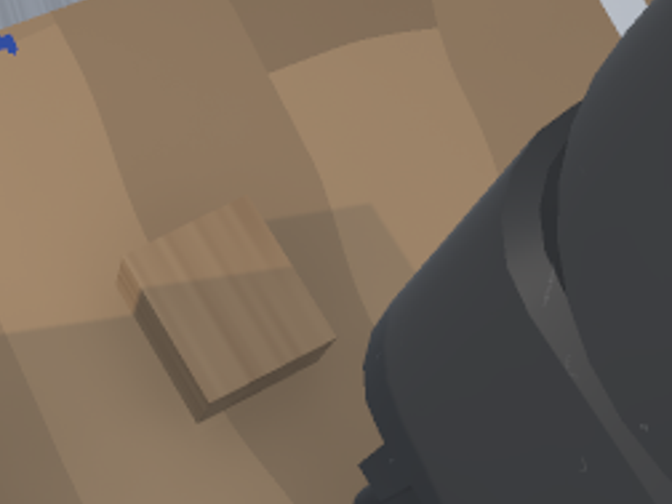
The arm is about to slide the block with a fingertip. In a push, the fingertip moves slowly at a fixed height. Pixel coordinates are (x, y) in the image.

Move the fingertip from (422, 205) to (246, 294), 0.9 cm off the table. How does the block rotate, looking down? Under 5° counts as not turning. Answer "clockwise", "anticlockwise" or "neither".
neither

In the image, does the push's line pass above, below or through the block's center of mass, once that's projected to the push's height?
Through it

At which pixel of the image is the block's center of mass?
(222, 310)
